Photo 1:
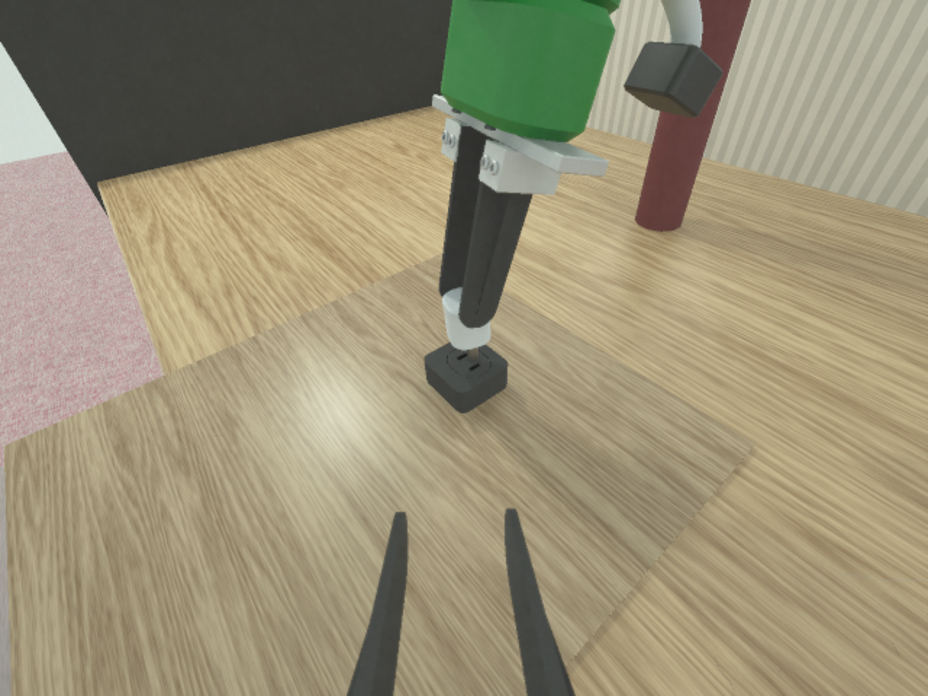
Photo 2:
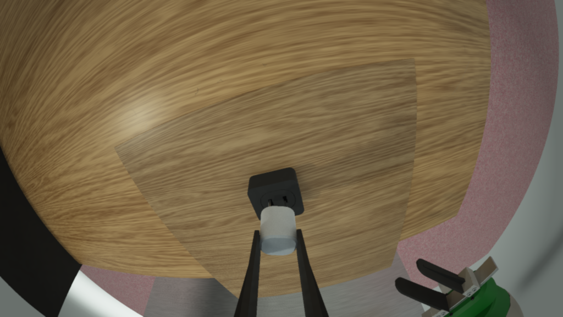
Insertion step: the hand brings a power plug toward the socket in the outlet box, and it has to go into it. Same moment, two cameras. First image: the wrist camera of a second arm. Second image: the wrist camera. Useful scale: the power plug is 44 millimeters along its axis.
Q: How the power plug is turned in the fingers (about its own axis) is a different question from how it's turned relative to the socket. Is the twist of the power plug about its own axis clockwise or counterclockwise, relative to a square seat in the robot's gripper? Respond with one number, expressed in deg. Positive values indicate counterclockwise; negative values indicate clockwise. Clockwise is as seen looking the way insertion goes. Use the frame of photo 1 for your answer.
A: -6
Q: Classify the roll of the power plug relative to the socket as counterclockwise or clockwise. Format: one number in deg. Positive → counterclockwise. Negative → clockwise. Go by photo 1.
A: -19
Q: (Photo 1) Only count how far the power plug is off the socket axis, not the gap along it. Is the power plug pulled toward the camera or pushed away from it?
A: pushed
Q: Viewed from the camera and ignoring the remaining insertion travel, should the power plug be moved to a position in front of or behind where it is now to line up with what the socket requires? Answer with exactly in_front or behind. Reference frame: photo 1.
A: in_front
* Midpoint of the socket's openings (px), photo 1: [468, 361]
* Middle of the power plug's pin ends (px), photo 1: [470, 354]
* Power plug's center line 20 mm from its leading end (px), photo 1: [468, 330]
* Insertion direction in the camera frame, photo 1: [0.04, 0.74, 0.67]
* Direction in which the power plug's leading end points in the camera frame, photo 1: [0.09, 0.74, 0.67]
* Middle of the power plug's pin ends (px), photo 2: [277, 202]
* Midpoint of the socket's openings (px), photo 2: [278, 201]
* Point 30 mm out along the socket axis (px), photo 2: [279, 227]
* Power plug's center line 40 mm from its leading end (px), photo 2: [278, 242]
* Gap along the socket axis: 4.5 mm
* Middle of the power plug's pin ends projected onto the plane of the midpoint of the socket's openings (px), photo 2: [276, 199]
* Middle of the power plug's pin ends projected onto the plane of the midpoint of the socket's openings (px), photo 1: [471, 359]
